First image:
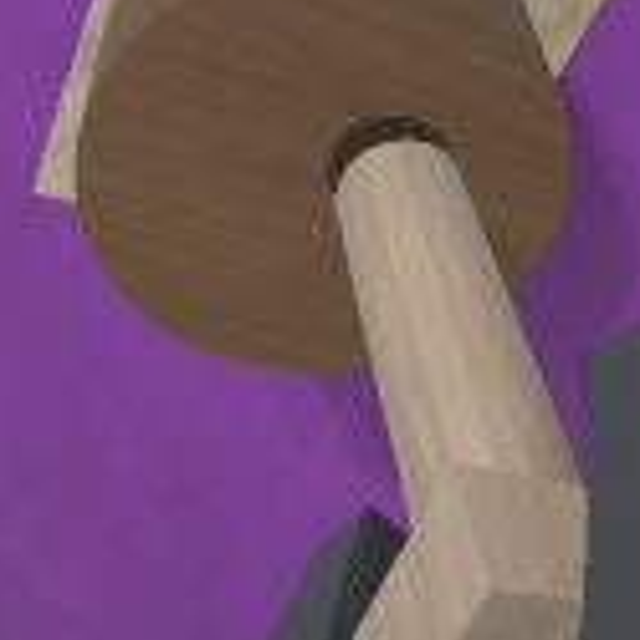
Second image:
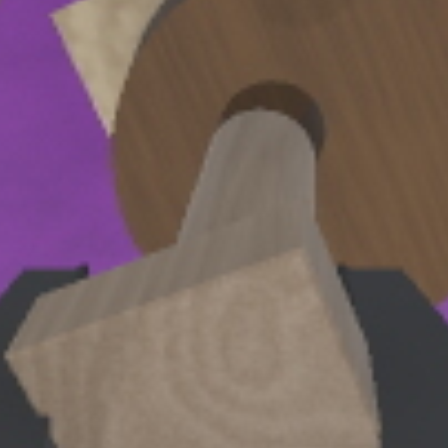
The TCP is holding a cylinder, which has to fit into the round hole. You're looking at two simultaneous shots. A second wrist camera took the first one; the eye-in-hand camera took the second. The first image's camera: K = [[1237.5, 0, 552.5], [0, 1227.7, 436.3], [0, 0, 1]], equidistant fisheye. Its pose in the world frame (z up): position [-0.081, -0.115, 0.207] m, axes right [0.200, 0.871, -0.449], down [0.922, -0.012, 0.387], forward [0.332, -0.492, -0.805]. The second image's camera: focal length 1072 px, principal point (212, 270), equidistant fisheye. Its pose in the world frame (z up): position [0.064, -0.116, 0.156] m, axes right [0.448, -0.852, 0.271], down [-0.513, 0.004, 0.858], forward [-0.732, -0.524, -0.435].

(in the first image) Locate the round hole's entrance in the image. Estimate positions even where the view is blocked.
(389, 170)
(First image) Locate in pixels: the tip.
(399, 196)
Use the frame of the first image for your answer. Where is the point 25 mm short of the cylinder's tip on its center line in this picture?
(430, 293)
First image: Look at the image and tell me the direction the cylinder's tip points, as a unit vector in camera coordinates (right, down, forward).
[-0.26, -0.67, 0.70]
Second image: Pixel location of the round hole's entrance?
(271, 133)
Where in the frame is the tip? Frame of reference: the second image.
(261, 161)
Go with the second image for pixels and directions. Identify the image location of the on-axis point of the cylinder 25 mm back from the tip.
(253, 209)
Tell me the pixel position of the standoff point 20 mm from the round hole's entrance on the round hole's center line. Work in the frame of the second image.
(278, 165)
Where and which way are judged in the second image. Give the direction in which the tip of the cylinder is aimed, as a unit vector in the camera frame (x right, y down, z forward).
[0.09, -0.39, 0.92]
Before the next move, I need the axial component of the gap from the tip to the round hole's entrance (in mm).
11.7
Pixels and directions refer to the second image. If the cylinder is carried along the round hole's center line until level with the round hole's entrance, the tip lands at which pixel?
(258, 143)
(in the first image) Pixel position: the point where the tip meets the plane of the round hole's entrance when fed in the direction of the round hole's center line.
(392, 153)
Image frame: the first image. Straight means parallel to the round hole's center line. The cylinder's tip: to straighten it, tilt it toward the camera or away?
Toward, by 3°.
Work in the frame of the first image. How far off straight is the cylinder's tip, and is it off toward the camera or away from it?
3°, away from the camera
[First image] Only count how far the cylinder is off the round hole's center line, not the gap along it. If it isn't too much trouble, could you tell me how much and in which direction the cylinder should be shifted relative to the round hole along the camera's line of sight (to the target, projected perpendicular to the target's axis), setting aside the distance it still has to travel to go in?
3.0 mm away from the camera
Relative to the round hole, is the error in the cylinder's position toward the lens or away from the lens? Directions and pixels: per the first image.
Toward the lens
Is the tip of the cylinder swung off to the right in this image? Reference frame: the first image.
No.
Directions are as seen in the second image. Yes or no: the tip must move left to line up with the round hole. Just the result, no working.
No
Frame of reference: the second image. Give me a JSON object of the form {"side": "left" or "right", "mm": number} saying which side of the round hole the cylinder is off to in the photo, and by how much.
{"side": "left", "mm": 2.8}
